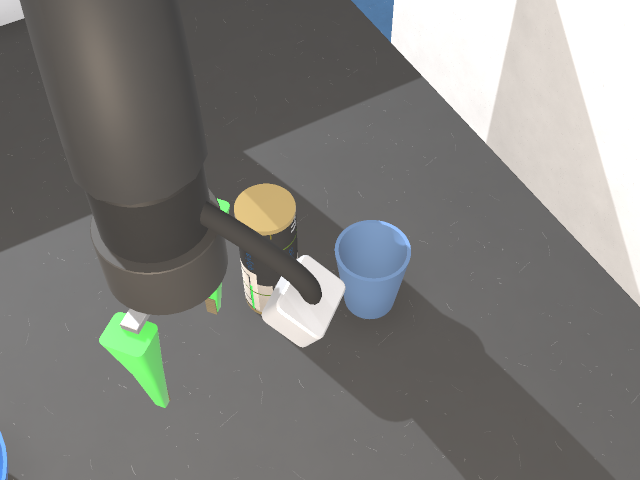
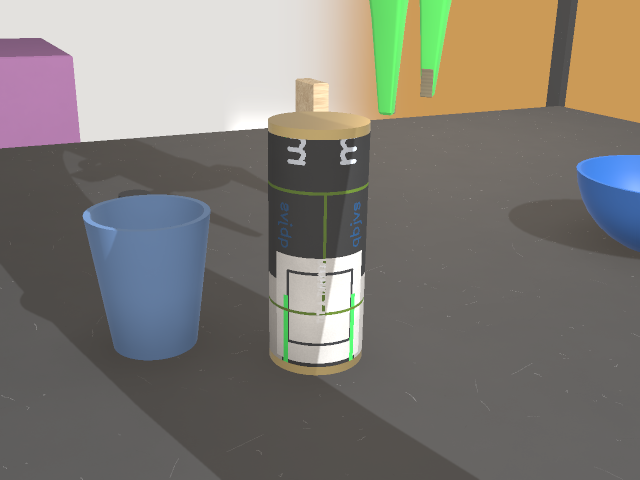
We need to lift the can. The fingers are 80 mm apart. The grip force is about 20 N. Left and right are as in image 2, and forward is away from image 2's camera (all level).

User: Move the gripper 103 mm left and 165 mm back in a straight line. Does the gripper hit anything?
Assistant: Yes
